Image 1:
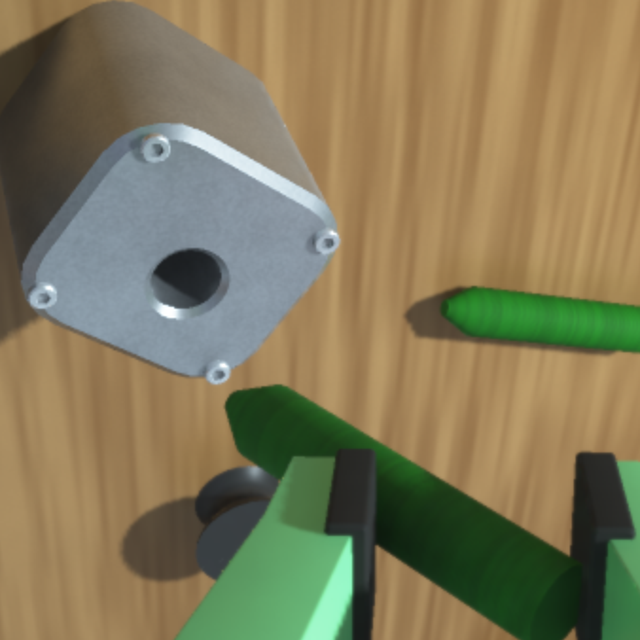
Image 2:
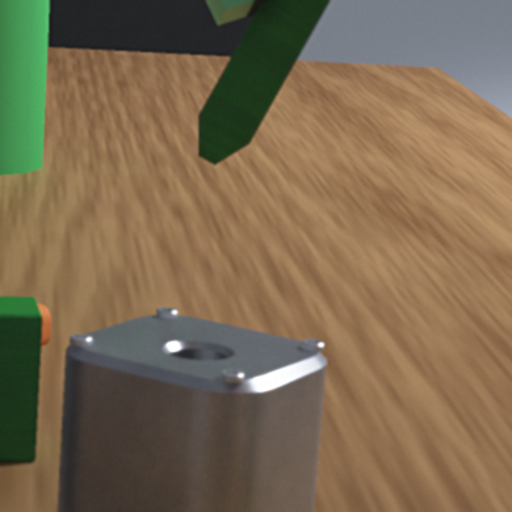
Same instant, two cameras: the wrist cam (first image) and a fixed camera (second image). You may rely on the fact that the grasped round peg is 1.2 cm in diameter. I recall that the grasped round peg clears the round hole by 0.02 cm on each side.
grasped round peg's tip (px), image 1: (235, 402)
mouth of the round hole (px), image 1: (187, 284)
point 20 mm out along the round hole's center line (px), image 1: (212, 354)
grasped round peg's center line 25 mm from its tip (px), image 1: (350, 475)
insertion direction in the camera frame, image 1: [-0.34, -0.58, 0.74]
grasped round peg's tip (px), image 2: (206, 160)
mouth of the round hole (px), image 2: (198, 350)
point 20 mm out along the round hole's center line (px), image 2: (205, 256)
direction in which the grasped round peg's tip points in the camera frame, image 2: [-0.49, 0.87, 0.09]
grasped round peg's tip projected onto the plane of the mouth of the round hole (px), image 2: (193, 343)
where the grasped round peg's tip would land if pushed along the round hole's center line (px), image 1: (183, 258)
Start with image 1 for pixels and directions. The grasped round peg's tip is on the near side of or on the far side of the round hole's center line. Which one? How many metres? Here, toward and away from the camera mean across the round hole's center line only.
0.0054 m to the near side
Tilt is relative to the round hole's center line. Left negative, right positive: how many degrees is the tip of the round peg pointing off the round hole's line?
-27°
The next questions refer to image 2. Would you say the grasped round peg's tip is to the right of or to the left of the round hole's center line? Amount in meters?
0.0011 m left
